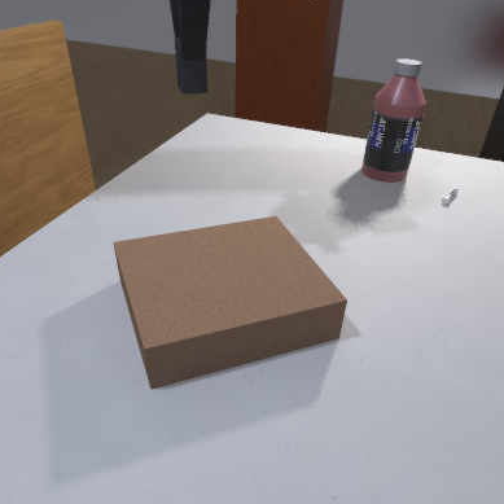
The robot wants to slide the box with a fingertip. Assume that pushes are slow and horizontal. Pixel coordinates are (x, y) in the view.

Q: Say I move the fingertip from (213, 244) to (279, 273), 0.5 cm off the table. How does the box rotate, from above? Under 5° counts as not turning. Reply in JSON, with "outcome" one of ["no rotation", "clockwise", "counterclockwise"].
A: {"outcome": "clockwise"}
